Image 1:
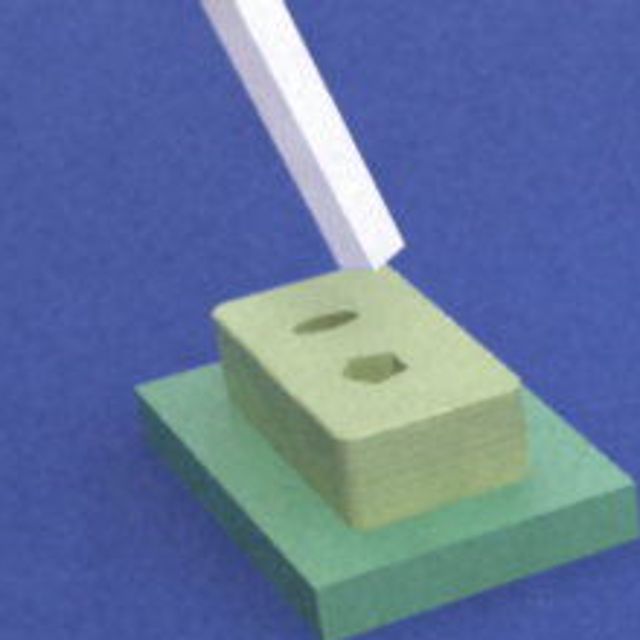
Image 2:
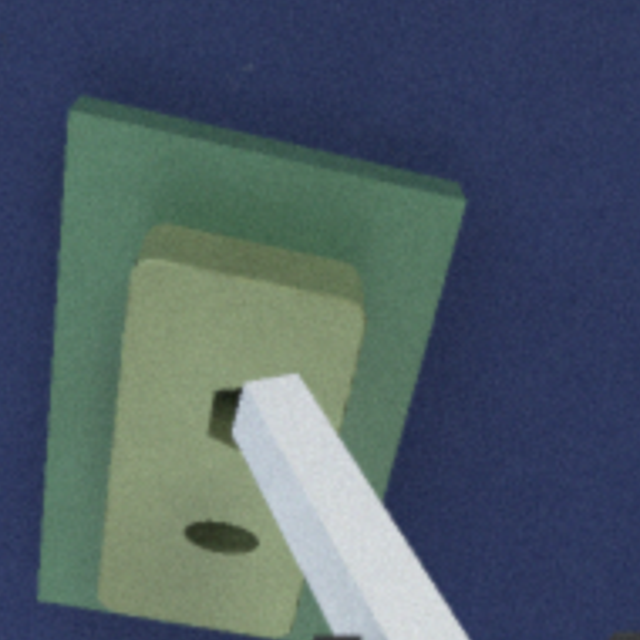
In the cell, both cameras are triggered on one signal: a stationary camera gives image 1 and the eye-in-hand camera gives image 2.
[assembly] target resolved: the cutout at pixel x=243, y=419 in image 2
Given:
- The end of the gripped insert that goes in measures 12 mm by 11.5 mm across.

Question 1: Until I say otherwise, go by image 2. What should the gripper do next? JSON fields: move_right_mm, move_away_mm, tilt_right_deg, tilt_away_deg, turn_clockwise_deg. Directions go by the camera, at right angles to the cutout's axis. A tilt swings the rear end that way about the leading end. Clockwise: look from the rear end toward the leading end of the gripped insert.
{"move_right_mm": -4.2, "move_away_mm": 15.7, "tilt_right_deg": -17, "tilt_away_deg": -3, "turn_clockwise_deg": -3}
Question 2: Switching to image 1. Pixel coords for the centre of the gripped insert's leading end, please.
(374,255)
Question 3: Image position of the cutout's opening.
(373,368)
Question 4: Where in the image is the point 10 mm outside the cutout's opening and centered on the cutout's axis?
(366,320)
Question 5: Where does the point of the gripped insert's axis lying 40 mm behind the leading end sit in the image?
(277,67)
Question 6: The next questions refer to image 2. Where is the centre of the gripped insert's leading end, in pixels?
(271,409)
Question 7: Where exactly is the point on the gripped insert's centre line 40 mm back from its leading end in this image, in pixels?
(368,577)
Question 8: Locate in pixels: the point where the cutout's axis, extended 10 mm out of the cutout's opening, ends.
(240,445)
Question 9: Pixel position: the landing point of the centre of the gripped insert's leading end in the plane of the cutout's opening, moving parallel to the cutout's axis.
(275,330)
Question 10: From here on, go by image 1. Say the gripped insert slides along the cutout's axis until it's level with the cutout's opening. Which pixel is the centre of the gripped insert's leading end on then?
(396,404)
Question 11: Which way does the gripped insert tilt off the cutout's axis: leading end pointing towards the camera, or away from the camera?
Away
